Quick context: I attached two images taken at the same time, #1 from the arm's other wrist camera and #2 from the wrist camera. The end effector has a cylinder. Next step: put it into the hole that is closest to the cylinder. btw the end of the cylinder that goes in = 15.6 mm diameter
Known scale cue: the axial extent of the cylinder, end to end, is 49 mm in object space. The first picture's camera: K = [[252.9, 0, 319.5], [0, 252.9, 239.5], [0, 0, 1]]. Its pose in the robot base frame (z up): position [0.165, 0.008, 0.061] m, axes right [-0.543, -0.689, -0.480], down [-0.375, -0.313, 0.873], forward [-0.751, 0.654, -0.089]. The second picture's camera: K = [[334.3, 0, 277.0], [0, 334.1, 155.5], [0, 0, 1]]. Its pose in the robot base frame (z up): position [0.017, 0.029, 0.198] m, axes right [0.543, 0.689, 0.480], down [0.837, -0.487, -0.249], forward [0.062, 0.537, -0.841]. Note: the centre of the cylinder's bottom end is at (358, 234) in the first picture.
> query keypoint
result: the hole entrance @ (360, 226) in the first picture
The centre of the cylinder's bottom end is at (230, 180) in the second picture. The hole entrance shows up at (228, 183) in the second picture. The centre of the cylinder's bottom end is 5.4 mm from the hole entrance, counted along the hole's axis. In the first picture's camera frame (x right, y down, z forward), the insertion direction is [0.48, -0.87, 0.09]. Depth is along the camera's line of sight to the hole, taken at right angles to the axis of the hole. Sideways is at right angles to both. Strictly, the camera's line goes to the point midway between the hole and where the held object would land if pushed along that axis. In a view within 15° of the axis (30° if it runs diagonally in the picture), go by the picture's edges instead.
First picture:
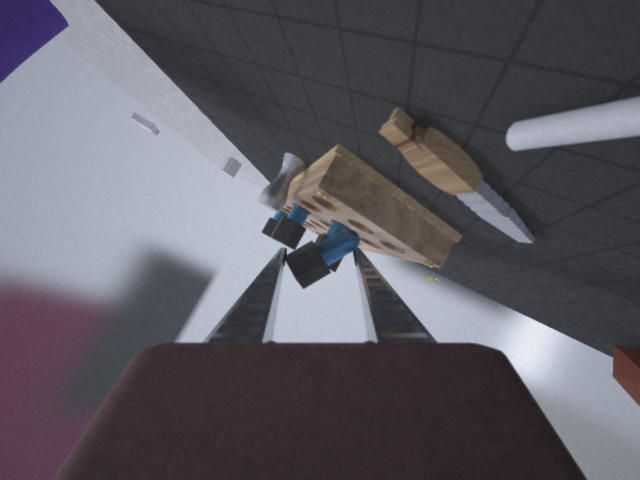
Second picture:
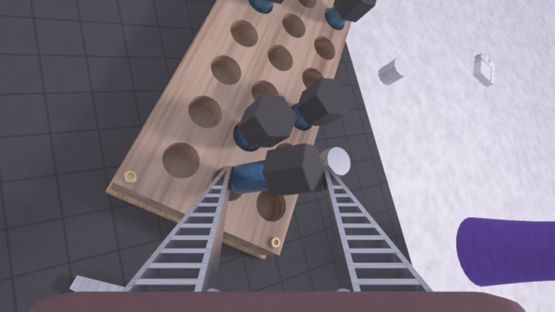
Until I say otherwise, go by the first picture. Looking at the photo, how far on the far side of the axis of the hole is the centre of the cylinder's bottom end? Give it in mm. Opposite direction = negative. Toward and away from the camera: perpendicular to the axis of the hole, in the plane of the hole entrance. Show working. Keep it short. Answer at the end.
The first picture: tip at (358, 234), hole at (360, 226)
The second picture: tip at (230, 180), hole at (228, 183)
Let g be the gap along the axis, d the offset away from the first picture's camera, and s the offset to the right in the first picture
s ≈ 1.2 mm
In the first picture it looks 5.4 mm out along the axis: 0.98 g + 0.21 d = 5.4
In the second picture it looks -1.0 mm across the axis (down is positive): -0.89 d - 0.45 s = -1.0
Solving: g = 5.4 mm, d = 0.5 mm
=> 0.5
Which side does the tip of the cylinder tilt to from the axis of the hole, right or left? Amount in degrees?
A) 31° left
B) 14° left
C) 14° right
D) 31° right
D
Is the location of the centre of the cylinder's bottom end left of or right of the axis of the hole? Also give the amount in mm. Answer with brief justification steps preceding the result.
Tip at (358, 234), hole at (360, 226)
Gap along the axis ≈ 5.4 mm
Pushed straight in, it lands at (361, 227)
Its miss has a component of 1.8 px right
Scale that way ≈ 1.5 px/mm
Offset = 1.8 / 1.5 = 1.2 mm
=> 1.2 mm right
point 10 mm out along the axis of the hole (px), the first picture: (353, 239)
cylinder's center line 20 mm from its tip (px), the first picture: (332, 249)
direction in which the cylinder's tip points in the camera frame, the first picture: [0.86, -0.50, 0.03]
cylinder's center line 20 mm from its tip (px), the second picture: (261, 175)
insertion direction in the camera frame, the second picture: [-0.48, 0.25, 0.84]
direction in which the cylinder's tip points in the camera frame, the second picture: [-0.86, 0.16, 0.48]
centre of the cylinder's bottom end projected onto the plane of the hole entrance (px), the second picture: (226, 182)
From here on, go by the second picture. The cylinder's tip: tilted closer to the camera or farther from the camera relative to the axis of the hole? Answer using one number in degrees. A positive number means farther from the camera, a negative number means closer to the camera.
-28
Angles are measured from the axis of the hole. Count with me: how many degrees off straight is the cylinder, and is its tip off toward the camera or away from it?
28 degrees, toward the camera.
